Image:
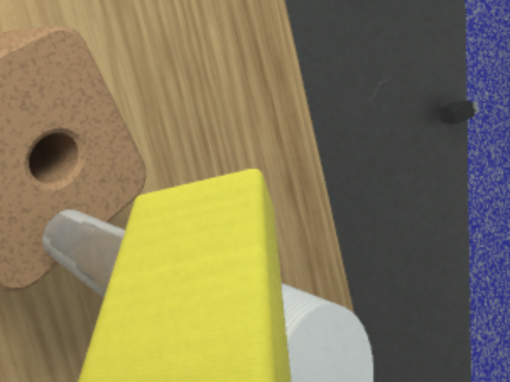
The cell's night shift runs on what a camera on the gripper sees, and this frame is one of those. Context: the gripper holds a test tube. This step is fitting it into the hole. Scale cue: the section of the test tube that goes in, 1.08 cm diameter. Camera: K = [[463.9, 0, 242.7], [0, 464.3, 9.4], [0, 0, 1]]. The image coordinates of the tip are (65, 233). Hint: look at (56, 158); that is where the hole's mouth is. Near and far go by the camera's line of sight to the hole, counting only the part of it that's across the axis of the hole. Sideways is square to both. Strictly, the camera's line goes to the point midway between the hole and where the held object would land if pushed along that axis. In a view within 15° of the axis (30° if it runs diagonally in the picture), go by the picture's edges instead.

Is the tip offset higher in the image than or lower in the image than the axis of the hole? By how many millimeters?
Lower, 12 mm
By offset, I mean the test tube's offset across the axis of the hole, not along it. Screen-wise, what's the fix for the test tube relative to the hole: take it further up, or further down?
Take it further up on the screen.
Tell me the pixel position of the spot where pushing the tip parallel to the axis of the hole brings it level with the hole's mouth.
(62, 230)
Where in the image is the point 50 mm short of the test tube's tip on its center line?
(157, 286)
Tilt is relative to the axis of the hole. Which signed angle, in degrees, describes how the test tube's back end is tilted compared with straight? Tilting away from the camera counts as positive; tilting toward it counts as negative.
-9.9°
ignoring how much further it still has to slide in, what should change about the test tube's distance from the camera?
make it closer
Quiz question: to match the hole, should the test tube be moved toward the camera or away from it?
Toward it
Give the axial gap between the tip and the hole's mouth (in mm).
2 mm
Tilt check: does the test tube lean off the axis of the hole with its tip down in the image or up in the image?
Down
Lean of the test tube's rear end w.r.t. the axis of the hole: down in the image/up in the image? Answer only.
Up
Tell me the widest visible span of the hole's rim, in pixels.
55 px
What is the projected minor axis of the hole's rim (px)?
46 px
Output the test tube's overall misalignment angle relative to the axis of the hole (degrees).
10.3°
